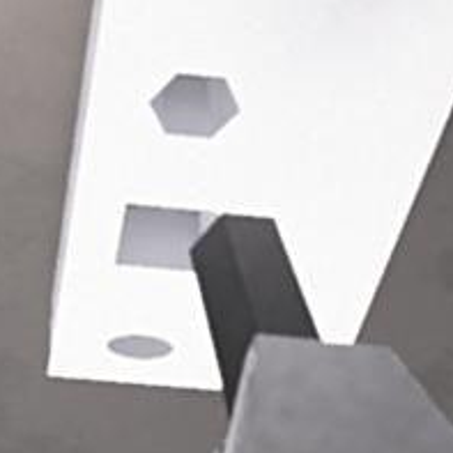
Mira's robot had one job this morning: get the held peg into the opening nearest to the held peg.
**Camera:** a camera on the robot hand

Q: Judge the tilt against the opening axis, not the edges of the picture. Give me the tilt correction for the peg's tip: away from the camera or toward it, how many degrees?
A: Toward the camera, 20°
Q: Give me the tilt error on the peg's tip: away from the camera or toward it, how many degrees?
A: Away from the camera, 20°
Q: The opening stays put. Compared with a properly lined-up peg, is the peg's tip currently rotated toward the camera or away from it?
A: The tip is rotated 20° away from the camera.
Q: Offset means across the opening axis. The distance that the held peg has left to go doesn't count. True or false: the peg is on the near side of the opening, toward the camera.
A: True
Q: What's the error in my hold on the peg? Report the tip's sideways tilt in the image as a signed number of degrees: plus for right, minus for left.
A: -6°
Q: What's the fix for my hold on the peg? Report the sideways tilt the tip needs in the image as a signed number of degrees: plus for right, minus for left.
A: 6°
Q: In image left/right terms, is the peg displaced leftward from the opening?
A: No
